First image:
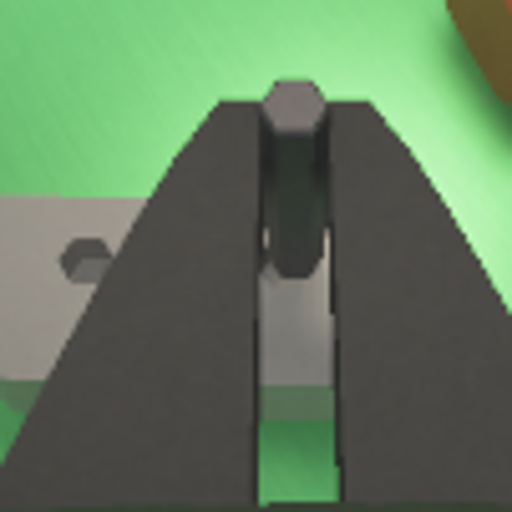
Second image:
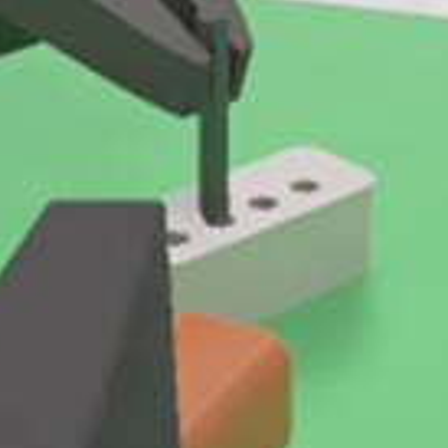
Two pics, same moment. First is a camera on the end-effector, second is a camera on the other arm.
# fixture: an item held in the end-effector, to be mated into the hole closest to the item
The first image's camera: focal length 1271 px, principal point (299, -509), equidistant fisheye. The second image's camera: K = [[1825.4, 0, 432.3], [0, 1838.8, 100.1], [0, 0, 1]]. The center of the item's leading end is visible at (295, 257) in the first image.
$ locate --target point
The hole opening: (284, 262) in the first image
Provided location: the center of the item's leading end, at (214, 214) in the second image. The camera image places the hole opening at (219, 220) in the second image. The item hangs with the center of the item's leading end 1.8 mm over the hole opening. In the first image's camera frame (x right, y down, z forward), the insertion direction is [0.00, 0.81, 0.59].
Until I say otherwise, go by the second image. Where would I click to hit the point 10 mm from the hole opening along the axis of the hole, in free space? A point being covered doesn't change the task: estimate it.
(219, 171)

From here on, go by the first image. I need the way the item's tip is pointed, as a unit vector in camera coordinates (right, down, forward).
[0.00, 0.81, 0.59]

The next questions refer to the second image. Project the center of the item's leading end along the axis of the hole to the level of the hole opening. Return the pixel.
(214, 222)

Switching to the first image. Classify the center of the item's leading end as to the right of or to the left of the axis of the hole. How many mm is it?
1 mm right

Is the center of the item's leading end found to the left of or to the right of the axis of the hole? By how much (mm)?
1 mm right

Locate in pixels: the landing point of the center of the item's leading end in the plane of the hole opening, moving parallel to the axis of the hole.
(295, 262)

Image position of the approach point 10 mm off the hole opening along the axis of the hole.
(283, 232)

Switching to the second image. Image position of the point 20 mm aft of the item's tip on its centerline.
(213, 114)

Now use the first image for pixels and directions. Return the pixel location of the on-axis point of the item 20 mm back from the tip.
(295, 191)

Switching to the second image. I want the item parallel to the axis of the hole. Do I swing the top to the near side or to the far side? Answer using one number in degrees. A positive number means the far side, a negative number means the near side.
0
